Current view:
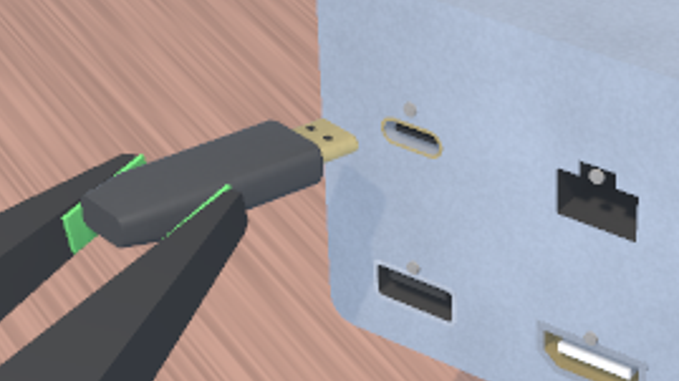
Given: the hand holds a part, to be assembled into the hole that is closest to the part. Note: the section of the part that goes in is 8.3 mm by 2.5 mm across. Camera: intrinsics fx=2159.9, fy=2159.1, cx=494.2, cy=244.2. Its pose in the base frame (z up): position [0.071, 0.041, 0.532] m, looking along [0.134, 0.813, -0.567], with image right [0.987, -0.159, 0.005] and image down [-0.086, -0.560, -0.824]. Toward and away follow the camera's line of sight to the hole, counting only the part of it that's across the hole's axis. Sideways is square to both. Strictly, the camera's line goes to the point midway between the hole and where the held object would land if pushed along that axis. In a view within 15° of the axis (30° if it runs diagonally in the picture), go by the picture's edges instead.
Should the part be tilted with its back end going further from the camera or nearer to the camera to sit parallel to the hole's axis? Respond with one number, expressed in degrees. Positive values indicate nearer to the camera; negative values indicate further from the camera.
8
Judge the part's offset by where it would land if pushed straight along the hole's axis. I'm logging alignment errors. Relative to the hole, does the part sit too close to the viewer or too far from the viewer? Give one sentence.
It sits too far from the viewer.
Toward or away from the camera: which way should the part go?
Toward the camera
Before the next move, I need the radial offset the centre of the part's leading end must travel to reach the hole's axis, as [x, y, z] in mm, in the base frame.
[3.9, -3.6, -3.0]
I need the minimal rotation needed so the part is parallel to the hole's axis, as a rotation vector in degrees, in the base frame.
[2, -2, 15]
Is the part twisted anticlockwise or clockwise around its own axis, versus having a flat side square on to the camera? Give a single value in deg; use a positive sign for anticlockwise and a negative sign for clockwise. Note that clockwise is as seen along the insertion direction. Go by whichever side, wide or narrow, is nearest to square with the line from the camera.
-32
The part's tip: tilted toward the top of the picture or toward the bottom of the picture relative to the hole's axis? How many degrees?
13° down
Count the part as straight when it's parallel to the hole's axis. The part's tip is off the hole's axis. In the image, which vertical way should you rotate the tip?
Up
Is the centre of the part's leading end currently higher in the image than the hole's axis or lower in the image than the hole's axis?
Higher
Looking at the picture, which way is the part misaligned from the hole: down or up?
Up
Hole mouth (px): (411, 137)
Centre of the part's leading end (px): (340, 134)
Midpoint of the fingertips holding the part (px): (189, 187)
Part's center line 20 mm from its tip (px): (213, 181)
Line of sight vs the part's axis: 58°
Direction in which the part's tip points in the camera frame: [0.75, -0.32, 0.57]
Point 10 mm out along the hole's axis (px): (366, 171)
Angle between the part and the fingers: 18°
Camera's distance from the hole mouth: 28.8 cm
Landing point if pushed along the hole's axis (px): (378, 106)
